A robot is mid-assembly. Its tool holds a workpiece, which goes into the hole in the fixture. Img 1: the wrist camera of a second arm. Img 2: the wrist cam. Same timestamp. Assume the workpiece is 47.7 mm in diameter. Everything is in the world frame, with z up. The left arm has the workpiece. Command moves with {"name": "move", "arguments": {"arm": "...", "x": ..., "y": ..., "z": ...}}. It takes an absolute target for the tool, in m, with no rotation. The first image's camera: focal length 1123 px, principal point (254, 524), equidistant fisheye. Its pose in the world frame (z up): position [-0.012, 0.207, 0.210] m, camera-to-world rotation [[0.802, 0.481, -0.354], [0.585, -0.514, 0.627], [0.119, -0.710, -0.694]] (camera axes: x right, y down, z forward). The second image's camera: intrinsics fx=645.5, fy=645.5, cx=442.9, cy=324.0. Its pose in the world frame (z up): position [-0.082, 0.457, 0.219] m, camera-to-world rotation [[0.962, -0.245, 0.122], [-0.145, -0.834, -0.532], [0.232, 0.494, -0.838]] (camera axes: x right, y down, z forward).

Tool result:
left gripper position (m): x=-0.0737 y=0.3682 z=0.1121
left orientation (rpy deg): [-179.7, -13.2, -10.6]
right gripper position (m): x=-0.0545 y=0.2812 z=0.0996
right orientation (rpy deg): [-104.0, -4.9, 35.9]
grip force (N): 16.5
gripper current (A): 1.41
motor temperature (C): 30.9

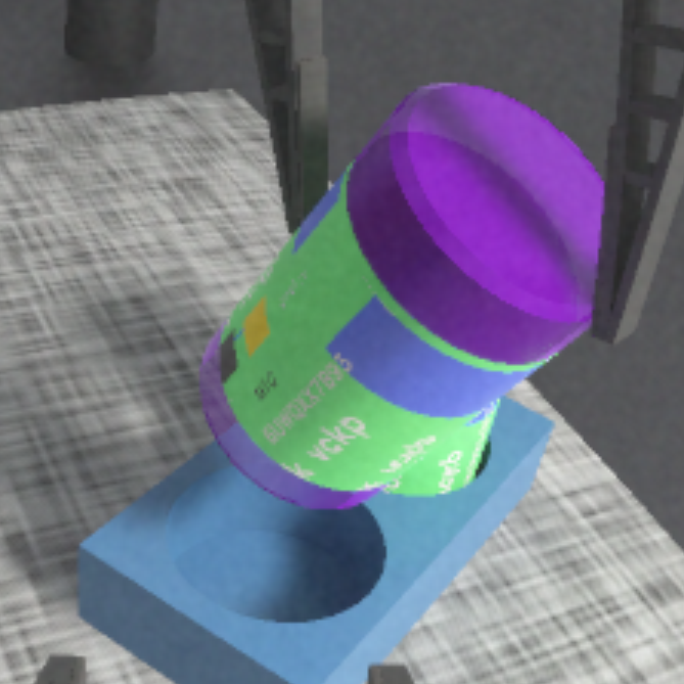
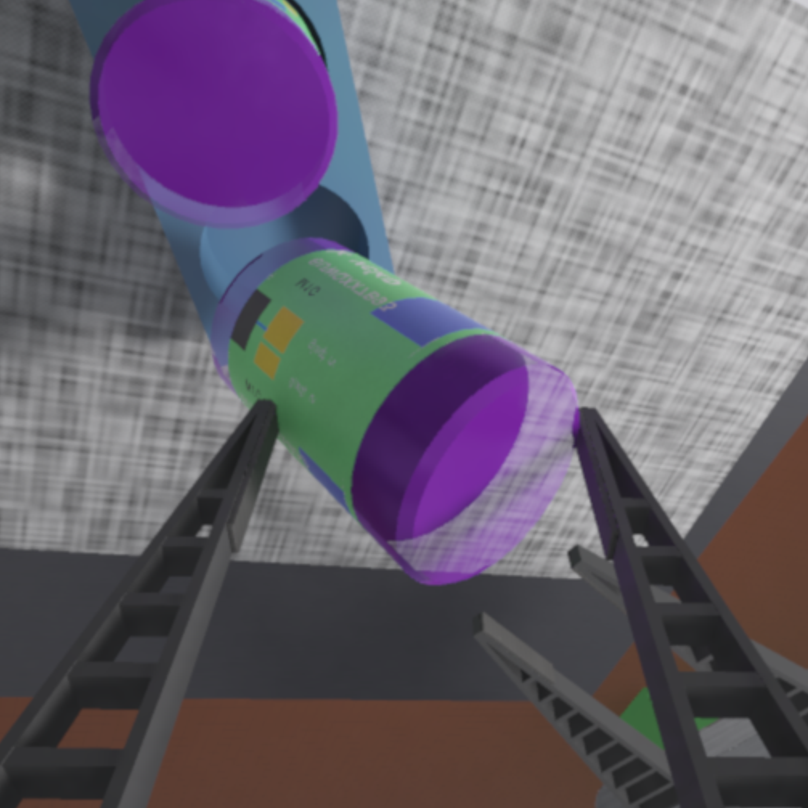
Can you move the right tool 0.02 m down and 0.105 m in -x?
{"name": "move", "arguments": {"arm": "right", "x": -0.1595, "y": 0.2812, "z": 0.0796}}
